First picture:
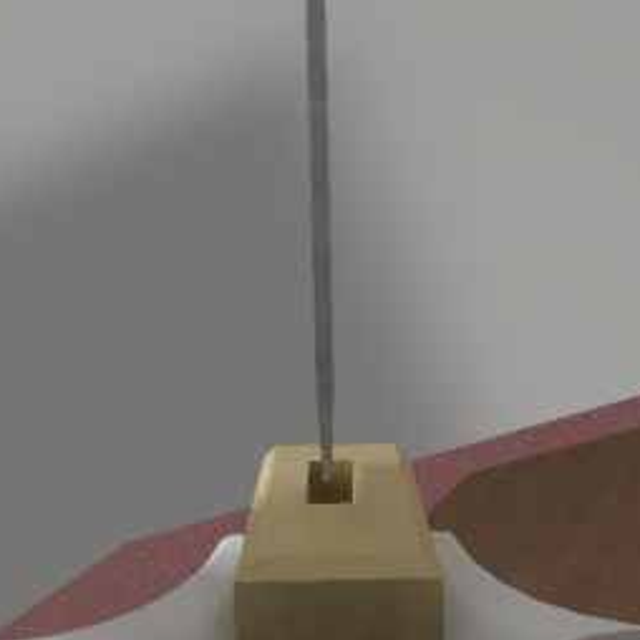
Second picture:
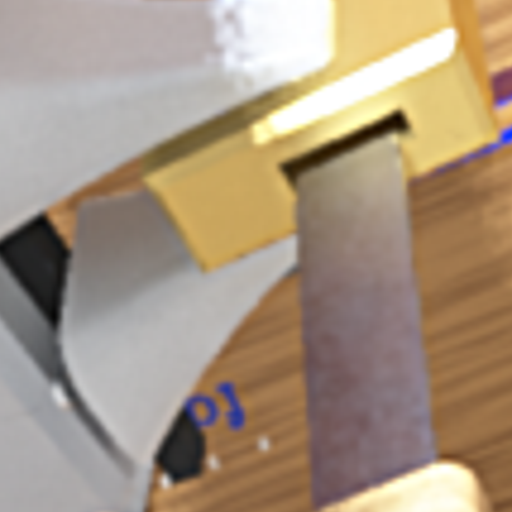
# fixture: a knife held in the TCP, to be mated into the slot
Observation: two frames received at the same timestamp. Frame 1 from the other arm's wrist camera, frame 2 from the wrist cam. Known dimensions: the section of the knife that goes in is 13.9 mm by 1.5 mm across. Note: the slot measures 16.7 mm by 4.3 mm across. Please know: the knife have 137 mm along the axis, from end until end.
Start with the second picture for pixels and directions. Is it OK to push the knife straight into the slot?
Yes. It's lined up and straight, so slide it straight in.

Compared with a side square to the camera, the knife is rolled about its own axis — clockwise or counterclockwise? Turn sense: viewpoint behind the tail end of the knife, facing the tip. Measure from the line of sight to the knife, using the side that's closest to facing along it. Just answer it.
Counterclockwise

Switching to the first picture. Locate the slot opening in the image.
x=330, y=480

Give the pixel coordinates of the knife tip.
x=327, y=463

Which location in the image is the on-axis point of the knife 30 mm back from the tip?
x=318, y=106

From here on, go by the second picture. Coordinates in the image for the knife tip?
x=346, y=157

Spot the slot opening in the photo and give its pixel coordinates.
x=346, y=151

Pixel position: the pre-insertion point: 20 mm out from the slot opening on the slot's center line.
x=356, y=253

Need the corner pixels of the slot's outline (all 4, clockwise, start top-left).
x=277, y=164, x=401, y=107, x=416, y=137, x=293, y=193

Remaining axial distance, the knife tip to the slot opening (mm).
2 mm

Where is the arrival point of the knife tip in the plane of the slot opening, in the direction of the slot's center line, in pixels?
x=345, y=149

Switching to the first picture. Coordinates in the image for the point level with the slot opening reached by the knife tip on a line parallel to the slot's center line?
x=327, y=480

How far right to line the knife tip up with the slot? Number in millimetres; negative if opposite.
0

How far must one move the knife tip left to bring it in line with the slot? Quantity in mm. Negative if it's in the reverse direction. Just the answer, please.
0
